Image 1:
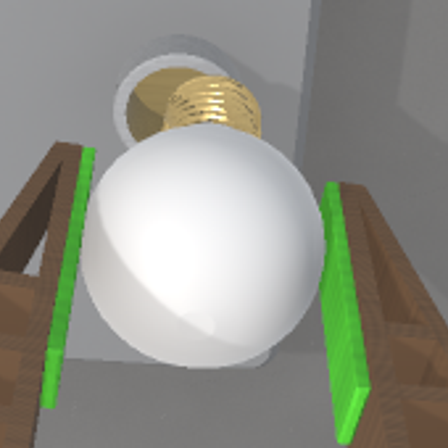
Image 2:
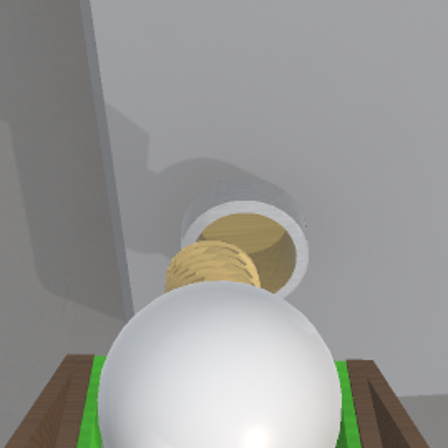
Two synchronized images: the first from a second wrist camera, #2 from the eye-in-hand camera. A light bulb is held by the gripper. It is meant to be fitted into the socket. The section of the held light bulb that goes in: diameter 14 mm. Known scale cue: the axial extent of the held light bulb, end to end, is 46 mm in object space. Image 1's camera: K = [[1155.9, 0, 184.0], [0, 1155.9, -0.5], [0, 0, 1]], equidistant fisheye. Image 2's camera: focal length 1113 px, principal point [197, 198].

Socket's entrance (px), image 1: [178, 114]
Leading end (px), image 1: [213, 114]
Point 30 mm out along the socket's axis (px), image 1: [174, 224]
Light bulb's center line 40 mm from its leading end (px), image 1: [198, 291]
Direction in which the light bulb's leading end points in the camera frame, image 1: [0.06, -0.42, 0.90]
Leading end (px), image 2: [211, 279]
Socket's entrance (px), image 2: [244, 258]
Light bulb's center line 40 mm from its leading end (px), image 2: [222, 446]
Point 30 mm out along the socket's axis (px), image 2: [248, 384]
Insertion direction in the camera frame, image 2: [0.02, -0.47, 0.88]
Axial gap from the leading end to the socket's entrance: 2.6 mm
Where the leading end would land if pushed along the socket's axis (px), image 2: [212, 270]
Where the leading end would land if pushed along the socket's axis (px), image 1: [212, 106]
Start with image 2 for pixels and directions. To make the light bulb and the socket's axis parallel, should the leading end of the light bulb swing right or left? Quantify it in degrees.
Right, 2°
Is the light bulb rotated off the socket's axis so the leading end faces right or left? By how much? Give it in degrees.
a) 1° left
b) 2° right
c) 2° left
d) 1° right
c
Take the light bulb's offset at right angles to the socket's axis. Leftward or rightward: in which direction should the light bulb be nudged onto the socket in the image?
Rightward
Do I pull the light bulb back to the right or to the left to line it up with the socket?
right
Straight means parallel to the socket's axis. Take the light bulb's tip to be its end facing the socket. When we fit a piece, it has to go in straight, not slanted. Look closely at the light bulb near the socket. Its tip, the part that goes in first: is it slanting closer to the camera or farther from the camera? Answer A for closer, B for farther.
B
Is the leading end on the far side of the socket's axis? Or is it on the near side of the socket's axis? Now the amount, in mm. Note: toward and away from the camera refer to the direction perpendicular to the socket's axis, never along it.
Far side, 2.1 mm
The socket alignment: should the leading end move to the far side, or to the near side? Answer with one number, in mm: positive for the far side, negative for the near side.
-2.1
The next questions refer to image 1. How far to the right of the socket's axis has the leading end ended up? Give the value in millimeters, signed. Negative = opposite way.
5.0
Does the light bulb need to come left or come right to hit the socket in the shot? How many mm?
Left, 5.0 mm
